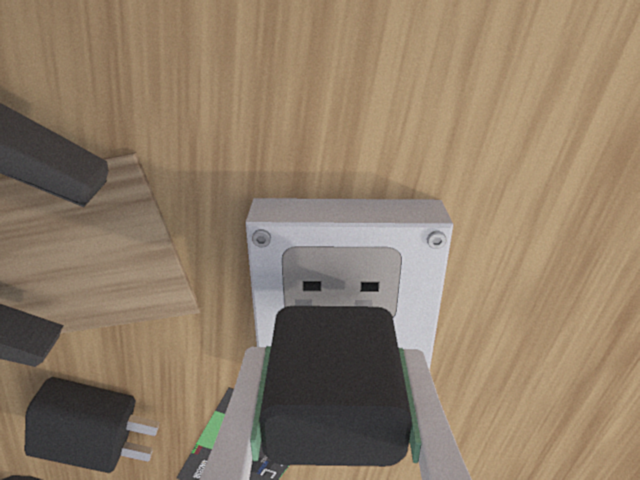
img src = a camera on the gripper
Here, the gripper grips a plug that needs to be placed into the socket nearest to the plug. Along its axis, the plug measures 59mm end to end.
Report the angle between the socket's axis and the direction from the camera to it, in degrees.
36°

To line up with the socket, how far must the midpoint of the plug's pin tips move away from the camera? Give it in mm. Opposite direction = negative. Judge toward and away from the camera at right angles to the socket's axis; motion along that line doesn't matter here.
-3

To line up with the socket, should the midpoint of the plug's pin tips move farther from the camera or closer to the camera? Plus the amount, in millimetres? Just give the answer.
Closer, 3 mm

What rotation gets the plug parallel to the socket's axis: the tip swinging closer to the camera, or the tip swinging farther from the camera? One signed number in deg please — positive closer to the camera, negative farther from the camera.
0

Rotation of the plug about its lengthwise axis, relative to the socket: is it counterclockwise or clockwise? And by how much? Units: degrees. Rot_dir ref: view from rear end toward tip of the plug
0°

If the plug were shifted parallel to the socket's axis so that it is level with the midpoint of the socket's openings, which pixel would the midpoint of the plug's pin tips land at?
(333, 292)

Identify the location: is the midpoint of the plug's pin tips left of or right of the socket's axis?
Left

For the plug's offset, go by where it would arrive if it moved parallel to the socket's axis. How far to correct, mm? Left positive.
-3 mm

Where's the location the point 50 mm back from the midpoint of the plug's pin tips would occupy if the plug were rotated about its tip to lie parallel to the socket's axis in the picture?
(334, 414)

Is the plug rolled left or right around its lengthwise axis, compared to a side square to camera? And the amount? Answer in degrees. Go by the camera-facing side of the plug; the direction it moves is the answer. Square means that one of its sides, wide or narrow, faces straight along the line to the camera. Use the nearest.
Right, 1°

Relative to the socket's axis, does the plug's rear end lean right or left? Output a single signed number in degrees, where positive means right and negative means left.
0

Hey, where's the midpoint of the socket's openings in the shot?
(340, 286)

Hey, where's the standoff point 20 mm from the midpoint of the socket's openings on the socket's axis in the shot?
(342, 320)

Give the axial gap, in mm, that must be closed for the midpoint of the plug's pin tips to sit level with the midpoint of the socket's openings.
6 mm

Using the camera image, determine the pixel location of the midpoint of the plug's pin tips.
(333, 303)

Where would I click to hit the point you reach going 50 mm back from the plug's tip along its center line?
(334, 414)
